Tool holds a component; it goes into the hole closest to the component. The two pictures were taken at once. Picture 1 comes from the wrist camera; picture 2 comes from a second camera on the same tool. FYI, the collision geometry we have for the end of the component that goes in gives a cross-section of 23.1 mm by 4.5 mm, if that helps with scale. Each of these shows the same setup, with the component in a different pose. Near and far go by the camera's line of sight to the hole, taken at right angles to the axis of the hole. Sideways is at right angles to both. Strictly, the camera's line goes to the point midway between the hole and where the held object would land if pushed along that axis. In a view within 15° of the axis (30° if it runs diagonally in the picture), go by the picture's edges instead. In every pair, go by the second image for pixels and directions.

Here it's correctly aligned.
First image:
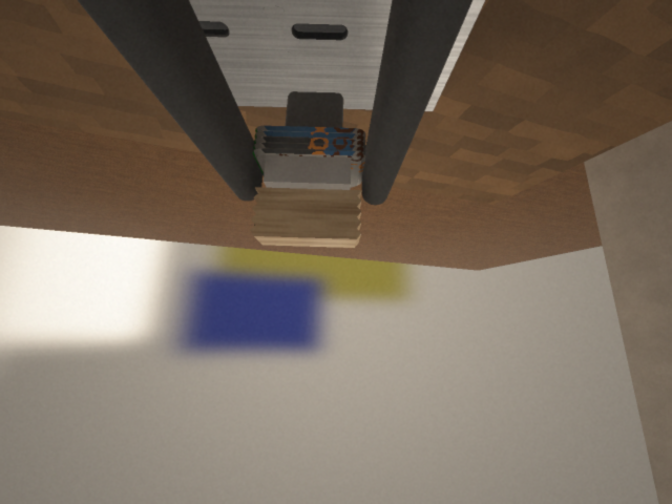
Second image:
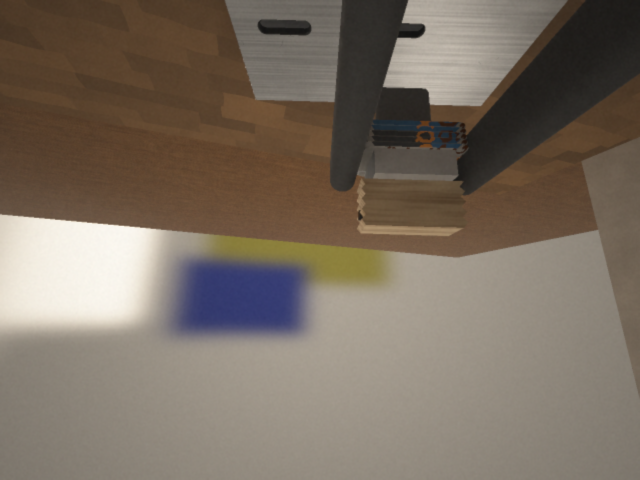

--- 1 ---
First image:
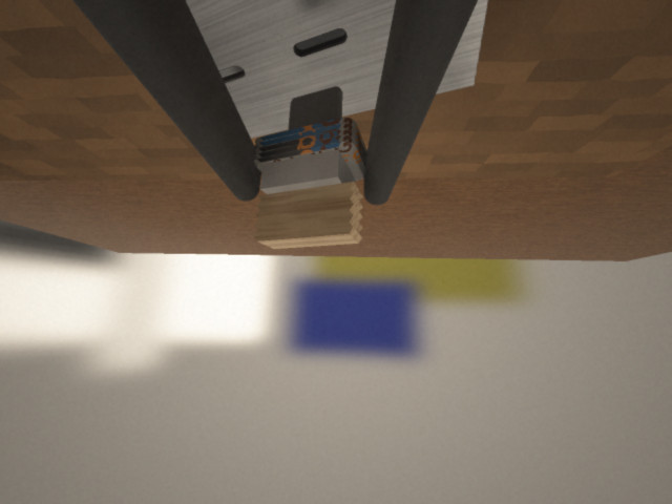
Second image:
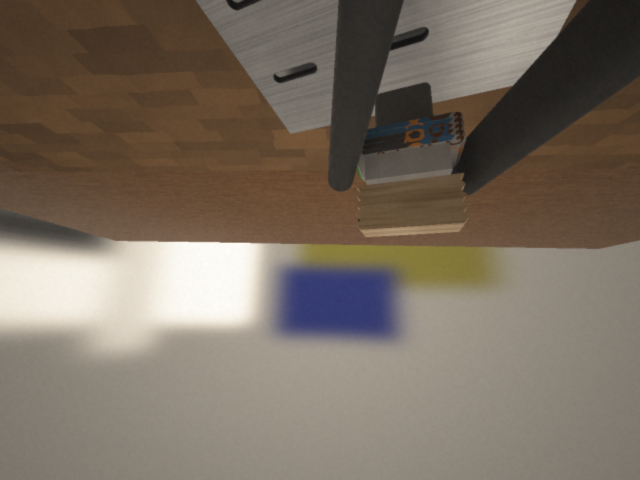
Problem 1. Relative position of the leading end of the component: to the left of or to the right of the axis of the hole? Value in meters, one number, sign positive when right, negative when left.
0.000

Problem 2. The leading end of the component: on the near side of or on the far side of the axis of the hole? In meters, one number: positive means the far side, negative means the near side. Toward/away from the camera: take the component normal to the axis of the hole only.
0.000

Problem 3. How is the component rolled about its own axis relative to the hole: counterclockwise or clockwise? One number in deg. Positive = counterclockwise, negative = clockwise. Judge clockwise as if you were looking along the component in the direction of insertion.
0.0
